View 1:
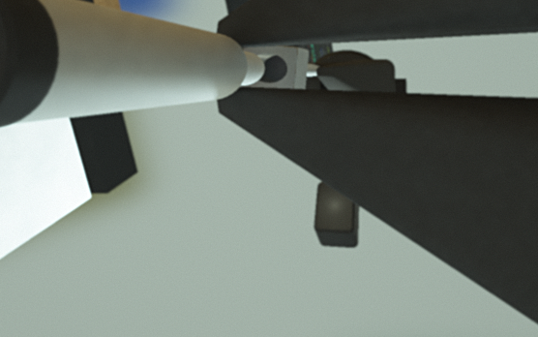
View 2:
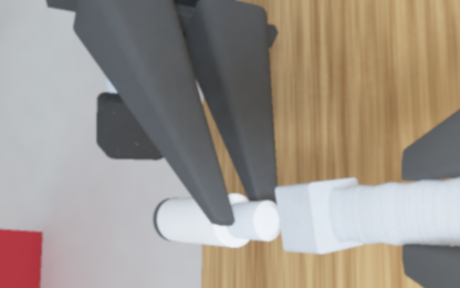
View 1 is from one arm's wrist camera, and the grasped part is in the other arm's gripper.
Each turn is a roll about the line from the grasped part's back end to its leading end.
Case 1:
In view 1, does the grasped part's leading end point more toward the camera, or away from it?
toward

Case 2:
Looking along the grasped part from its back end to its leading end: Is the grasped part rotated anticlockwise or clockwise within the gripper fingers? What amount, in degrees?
anticlockwise, 7.8 degrees

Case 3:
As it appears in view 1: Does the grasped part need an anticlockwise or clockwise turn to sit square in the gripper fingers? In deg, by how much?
anticlockwise, 7.8 degrees
